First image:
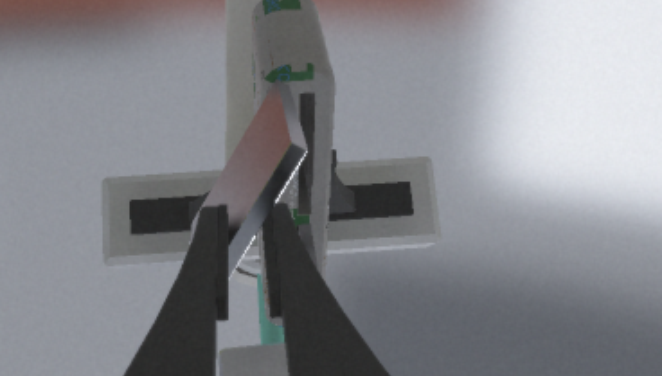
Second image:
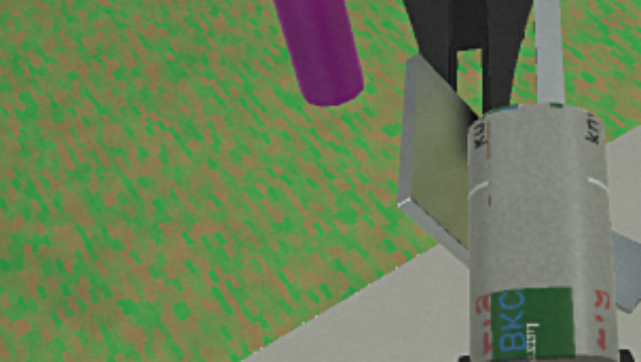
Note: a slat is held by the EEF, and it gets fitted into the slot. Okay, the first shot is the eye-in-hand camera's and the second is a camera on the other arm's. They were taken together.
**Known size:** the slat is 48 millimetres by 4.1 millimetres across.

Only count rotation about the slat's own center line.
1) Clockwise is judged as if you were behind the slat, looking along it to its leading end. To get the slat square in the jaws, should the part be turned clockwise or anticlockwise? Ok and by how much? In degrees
Anticlockwise, 31.9 degrees

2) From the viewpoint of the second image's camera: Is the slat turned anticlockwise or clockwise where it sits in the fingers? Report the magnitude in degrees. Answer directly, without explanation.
Anticlockwise, 31.9 degrees

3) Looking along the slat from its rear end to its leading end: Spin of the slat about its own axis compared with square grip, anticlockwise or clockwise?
Clockwise

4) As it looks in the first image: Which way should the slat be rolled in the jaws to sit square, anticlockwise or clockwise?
Anticlockwise

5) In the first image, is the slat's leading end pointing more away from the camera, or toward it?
Away
